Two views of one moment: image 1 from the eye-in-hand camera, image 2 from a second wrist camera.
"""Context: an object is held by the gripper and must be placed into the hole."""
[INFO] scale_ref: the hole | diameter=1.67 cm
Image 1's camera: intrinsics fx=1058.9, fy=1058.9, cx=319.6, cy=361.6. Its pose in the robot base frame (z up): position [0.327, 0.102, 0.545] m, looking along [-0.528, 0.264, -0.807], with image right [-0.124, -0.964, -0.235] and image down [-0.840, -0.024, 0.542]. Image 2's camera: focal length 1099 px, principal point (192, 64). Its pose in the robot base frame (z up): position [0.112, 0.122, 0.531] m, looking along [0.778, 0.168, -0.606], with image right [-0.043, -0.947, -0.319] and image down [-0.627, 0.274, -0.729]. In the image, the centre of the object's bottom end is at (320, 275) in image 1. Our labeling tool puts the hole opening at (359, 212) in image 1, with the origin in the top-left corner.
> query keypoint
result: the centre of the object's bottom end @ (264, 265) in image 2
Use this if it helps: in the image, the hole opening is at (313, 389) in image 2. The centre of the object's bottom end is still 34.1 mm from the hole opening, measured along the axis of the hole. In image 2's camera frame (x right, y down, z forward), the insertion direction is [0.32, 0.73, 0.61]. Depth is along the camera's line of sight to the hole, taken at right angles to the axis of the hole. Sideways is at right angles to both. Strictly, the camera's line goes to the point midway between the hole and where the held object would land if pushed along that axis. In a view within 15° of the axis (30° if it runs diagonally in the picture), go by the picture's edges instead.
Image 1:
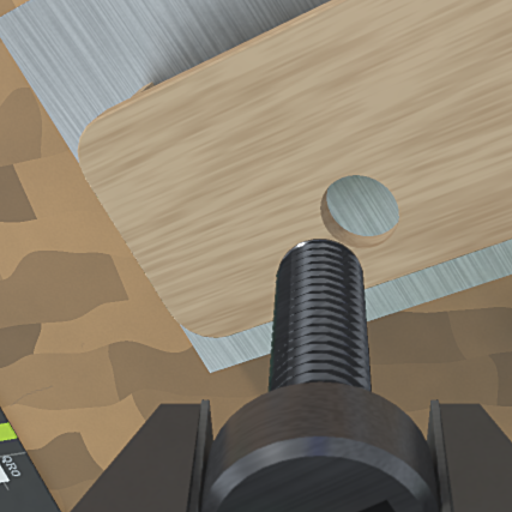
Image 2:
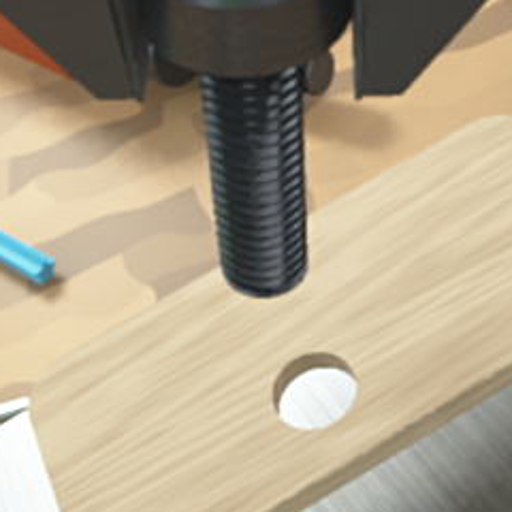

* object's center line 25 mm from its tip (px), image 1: (320, 350)
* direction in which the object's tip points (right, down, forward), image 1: [0.00, -0.54, 0.84]
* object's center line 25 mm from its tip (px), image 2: (257, 164)
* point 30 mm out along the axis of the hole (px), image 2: (270, 295)
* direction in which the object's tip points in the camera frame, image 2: [0.09, 0.77, 0.64]
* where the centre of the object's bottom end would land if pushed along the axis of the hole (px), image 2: (312, 373)
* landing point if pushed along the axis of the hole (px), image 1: (359, 196)
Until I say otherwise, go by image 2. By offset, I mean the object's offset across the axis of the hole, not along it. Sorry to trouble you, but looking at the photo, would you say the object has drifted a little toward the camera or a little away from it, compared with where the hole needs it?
away
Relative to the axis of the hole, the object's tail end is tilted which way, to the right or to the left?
right
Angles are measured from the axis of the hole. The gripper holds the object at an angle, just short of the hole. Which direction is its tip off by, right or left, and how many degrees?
Left, 13 degrees
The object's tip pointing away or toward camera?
away
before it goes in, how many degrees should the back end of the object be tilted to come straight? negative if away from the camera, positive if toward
-4°
